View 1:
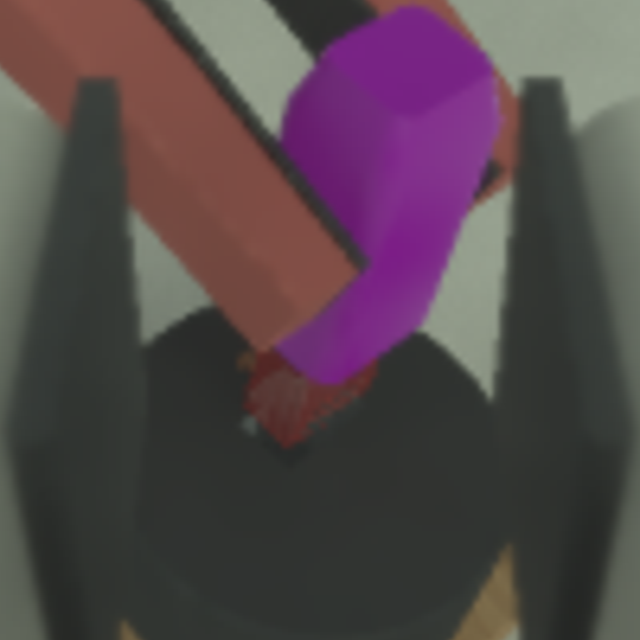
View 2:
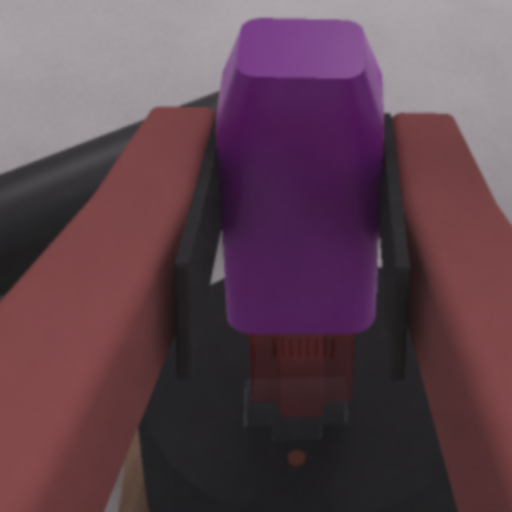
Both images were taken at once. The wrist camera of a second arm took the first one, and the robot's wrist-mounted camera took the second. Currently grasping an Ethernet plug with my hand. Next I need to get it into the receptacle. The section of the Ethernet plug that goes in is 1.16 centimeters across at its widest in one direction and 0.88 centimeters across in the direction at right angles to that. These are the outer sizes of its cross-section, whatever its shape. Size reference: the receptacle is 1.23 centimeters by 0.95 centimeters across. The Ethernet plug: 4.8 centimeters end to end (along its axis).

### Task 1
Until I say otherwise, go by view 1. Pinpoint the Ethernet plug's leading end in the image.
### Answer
x=305, y=399
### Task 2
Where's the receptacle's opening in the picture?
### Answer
x=304, y=414
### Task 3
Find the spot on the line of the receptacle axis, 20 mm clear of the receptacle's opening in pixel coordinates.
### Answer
x=342, y=298
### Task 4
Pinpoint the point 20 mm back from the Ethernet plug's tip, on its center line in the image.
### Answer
x=343, y=277
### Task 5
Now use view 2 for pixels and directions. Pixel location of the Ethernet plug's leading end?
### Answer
x=302, y=381
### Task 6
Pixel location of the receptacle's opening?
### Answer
x=296, y=401
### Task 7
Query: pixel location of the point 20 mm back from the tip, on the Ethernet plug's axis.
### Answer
x=302, y=259
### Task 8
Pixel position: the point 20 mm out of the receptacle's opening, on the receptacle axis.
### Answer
x=296, y=281
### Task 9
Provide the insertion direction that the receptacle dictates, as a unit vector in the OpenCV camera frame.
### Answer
[-0.08, 0.79, 0.60]
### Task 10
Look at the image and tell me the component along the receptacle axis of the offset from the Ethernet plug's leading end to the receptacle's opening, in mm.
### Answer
3.5
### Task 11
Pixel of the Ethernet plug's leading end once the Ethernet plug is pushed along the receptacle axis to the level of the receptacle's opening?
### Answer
x=302, y=401
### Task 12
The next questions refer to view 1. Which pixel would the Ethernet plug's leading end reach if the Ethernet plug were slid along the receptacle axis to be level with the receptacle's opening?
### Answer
x=299, y=418
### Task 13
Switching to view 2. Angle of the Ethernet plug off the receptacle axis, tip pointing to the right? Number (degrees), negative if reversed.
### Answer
0
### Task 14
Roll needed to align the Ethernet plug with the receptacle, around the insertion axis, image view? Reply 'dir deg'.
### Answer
ccw 2
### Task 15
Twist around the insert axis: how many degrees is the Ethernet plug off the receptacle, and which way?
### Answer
2°, clockwise
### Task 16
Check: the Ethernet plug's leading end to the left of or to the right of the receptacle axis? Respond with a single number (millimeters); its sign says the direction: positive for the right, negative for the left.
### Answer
0.8
